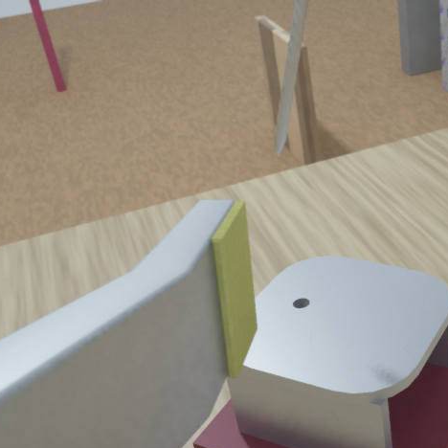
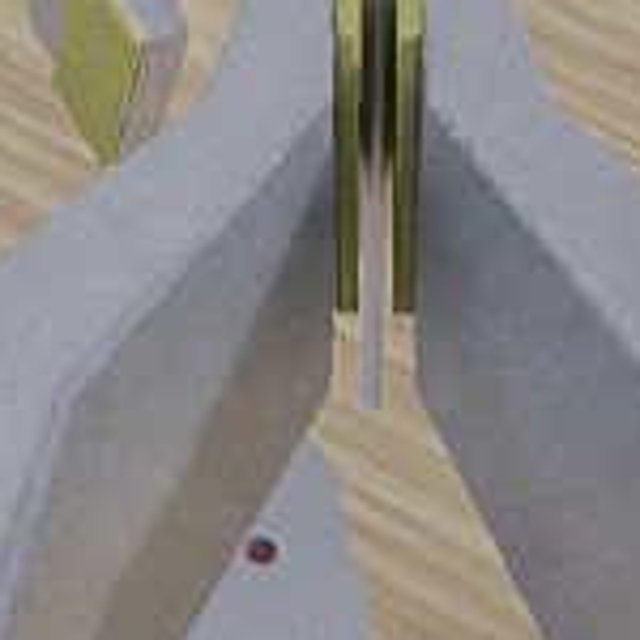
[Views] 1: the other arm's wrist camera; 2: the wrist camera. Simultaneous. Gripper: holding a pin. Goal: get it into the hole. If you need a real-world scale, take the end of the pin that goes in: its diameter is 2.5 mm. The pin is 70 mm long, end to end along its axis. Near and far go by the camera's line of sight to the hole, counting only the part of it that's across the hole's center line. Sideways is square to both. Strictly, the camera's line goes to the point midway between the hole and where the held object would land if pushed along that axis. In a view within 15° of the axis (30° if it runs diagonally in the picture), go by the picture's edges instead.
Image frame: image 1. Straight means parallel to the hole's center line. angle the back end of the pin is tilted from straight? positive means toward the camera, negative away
+5.3°

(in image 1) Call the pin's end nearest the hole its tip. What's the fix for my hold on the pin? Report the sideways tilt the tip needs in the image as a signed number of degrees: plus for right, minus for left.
16.0°

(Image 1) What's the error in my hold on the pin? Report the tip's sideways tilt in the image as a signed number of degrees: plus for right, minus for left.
-16.0°

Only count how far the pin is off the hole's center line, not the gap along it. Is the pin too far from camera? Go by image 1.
Yes

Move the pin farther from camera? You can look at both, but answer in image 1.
No
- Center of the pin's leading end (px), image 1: (277, 156)
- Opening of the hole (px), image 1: (301, 303)
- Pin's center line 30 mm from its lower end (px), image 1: (298, 21)
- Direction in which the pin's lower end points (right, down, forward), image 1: [-0.21, 0.82, 0.53]
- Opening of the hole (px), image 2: (260, 550)
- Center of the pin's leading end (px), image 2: (372, 411)
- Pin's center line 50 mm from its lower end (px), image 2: (378, 94)
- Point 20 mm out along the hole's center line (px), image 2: (298, 459)
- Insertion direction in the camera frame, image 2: [-0.21, 0.77, 0.61]
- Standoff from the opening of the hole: 35.2 mm
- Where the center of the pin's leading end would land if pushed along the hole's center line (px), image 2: (295, 581)
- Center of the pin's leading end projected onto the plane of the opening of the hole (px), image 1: (299, 289)
